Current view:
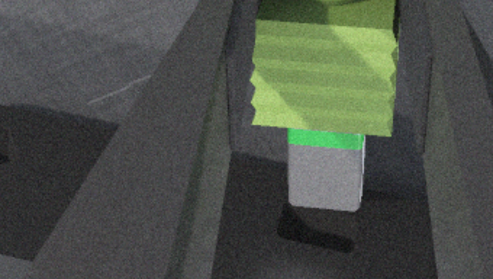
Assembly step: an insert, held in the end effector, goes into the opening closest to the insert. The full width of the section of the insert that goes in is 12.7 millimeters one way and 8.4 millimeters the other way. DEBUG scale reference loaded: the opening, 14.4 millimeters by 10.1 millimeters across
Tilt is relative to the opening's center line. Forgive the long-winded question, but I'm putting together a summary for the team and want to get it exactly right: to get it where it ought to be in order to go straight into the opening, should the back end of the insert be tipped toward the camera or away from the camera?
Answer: Away

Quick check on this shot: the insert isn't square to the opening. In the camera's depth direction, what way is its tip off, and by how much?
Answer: Away from the camera, 4°

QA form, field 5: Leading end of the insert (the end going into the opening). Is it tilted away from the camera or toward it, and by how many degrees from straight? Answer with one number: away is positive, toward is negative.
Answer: 4°

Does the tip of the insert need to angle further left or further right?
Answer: Further left

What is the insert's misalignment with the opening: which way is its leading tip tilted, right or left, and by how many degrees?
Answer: Right, 10 degrees

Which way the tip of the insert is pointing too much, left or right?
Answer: It points too much to the right.
